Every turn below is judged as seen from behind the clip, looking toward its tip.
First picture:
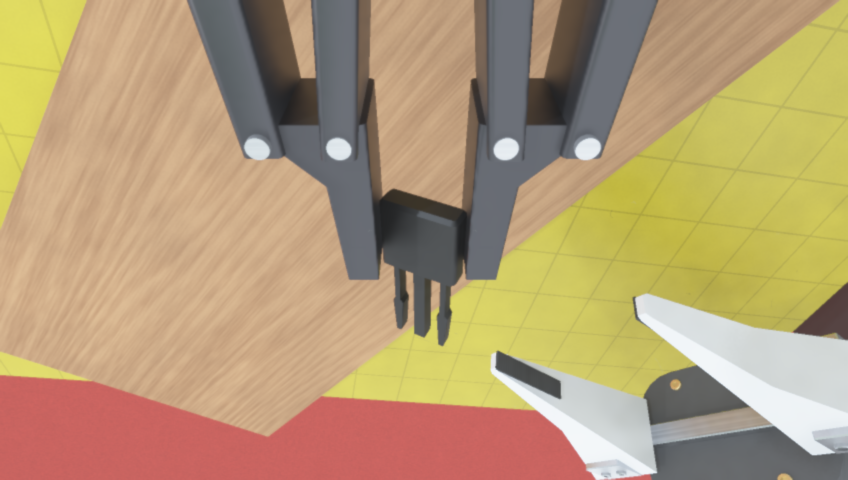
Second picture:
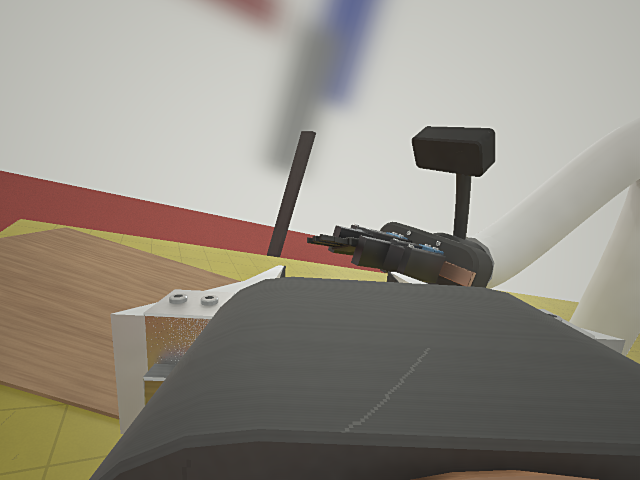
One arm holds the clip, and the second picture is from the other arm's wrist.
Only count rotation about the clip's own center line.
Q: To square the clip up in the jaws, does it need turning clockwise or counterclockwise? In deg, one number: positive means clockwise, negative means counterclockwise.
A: -27
